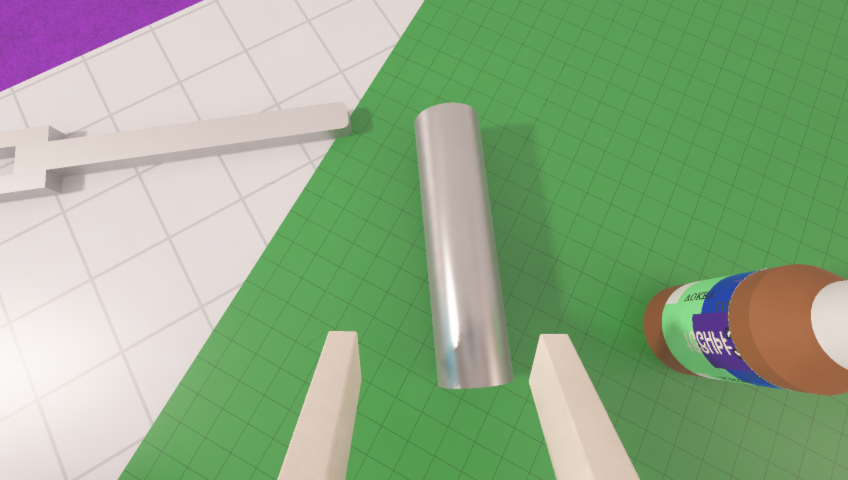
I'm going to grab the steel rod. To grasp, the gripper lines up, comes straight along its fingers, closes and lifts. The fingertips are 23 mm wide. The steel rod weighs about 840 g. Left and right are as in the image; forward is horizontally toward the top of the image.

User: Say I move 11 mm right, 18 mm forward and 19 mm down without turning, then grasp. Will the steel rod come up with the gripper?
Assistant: No.

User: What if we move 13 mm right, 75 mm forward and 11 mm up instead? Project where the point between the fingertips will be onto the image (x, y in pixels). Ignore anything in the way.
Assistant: [484, 136]

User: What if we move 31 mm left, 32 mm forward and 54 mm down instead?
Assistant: [374, 282]
